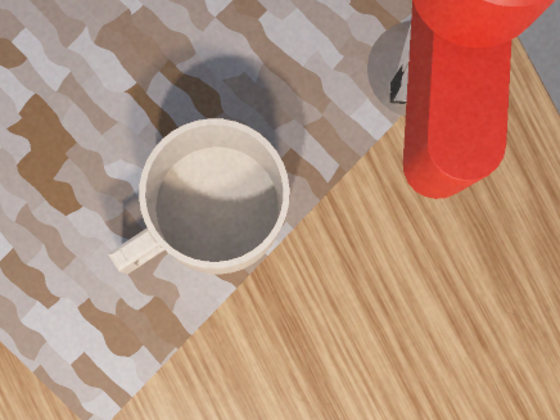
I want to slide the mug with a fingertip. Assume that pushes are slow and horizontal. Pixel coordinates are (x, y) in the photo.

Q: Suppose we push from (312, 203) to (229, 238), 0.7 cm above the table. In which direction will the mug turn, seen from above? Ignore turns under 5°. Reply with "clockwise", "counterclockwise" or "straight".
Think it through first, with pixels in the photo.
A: In the photo, it goes mostly left.
The center of mass is at (208, 207). Projected to the push's height, it's at (209, 211).
The push's line passes below the center of mass.
Pushing left, below the center of mass, turns it clockwise.
Answer: clockwise
